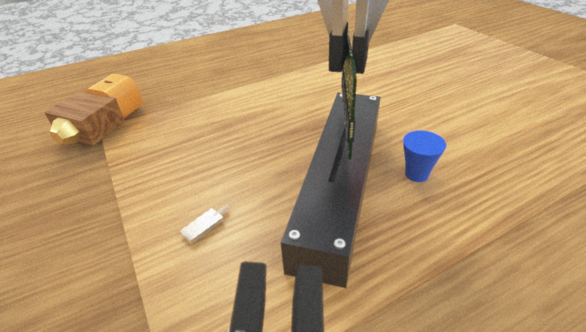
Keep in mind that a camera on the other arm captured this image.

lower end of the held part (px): x=345, y=121
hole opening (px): x=343, y=141
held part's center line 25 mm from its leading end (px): x=347, y=86
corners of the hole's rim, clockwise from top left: x=349, y=109, x=354, y=110, x=334, y=182, x=327, y=181
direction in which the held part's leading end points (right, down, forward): [0.05, 0.76, 0.65]
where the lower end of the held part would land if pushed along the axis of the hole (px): x=345, y=135
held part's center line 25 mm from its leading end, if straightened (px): x=347, y=86
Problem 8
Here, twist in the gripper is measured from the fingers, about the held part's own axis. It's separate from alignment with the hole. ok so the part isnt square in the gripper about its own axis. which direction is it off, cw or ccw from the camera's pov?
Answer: ccw
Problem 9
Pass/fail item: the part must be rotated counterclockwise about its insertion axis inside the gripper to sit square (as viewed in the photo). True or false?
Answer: False
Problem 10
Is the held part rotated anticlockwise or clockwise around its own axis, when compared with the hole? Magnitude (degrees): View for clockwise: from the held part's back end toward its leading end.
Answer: 12.9 degrees anticlockwise
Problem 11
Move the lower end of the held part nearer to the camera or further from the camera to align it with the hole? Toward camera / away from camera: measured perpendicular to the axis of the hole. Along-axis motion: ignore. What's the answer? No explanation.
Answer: nearer
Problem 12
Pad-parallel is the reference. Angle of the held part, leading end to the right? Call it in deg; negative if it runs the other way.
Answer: 0.5
